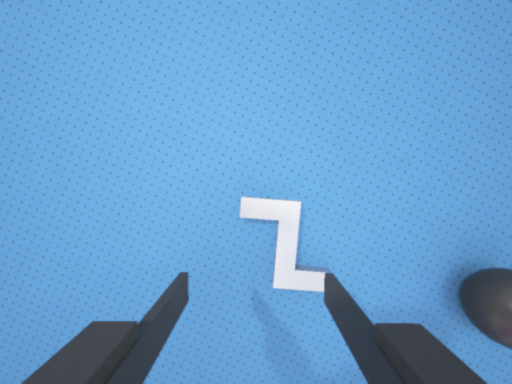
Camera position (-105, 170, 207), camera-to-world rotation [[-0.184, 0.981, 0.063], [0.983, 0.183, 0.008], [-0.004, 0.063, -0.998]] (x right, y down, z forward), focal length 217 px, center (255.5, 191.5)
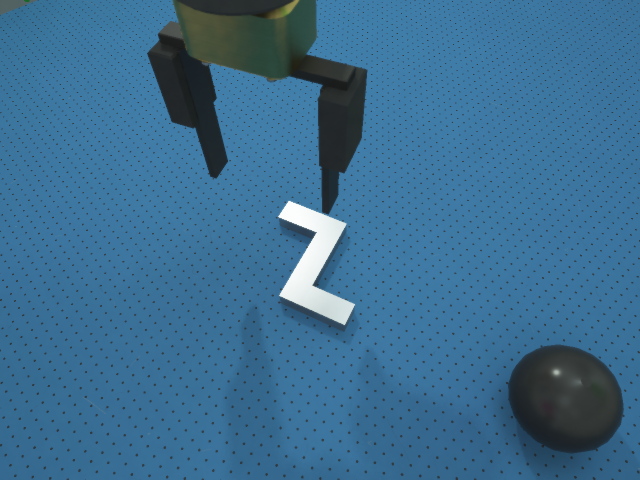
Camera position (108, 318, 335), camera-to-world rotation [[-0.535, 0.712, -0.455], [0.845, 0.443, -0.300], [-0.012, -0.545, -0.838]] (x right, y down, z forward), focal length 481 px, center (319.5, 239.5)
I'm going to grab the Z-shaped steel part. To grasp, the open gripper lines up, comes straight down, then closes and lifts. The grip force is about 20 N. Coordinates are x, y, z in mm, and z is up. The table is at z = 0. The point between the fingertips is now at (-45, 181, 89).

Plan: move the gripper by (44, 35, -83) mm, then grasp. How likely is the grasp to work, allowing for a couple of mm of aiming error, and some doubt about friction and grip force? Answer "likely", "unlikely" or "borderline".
unlikely

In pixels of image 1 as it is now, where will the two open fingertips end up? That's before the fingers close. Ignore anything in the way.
(243, 293) and (323, 293)
